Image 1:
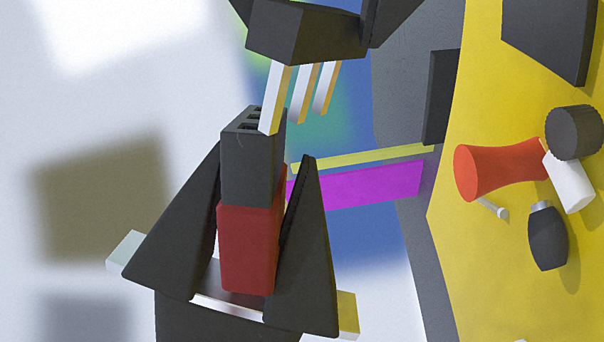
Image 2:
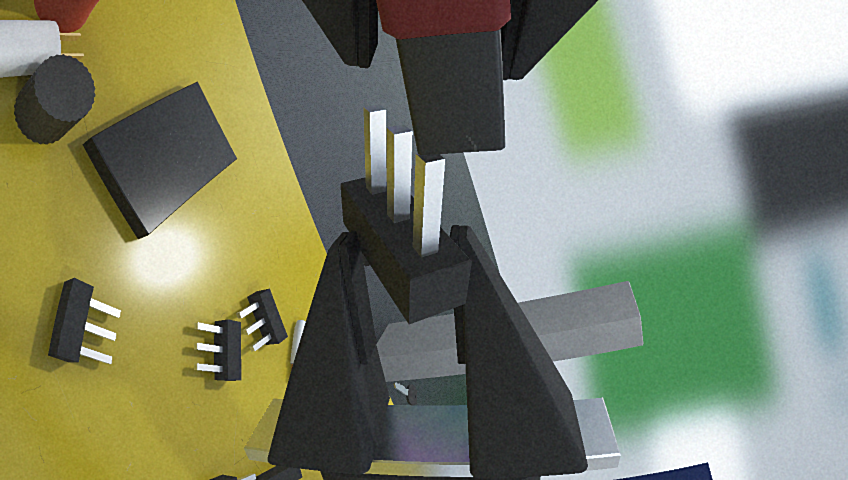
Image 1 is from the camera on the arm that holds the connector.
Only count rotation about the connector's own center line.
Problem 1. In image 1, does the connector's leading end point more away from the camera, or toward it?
away

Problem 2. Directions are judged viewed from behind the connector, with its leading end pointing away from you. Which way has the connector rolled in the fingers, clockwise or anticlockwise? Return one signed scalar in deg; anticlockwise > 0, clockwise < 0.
-33

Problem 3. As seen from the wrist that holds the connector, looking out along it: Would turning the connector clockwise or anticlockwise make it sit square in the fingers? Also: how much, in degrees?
anticlockwise, 33 deg
